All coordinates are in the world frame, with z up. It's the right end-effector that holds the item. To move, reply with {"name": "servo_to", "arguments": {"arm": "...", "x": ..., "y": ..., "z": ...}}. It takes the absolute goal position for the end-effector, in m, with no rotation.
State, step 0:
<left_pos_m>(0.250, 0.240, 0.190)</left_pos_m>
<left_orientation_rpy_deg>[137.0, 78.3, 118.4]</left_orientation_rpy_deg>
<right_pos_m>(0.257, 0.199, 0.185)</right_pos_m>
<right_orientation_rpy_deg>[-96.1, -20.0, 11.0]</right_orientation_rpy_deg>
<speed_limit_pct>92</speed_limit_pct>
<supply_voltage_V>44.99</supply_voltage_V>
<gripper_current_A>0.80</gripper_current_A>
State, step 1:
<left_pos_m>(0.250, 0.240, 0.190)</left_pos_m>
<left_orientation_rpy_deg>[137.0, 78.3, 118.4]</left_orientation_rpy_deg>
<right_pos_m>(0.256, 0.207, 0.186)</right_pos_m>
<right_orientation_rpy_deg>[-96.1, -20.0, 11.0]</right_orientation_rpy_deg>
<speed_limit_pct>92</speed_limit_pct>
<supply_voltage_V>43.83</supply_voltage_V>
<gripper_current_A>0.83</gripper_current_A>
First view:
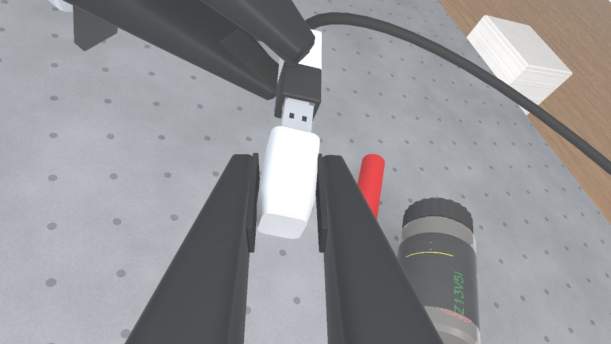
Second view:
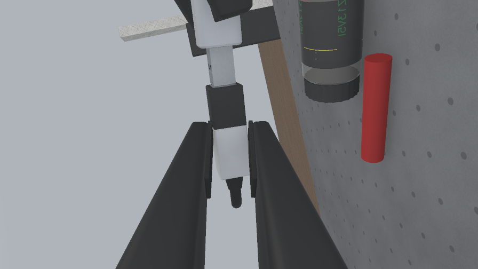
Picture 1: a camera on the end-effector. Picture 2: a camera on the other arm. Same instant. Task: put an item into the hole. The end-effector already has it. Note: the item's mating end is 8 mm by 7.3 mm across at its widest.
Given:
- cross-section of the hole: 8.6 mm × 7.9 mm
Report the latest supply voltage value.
43.83 V
